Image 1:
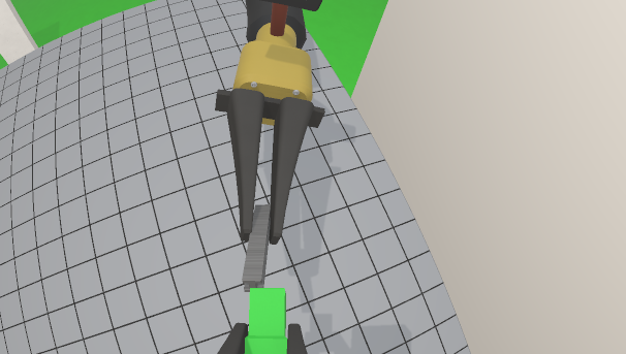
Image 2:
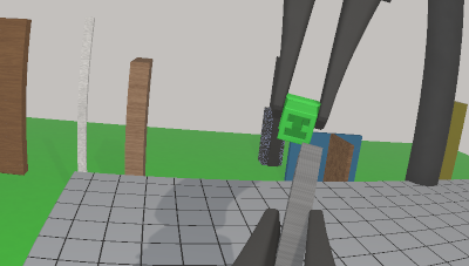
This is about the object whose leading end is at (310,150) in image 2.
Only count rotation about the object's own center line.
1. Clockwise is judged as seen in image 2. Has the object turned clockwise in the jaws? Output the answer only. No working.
yes
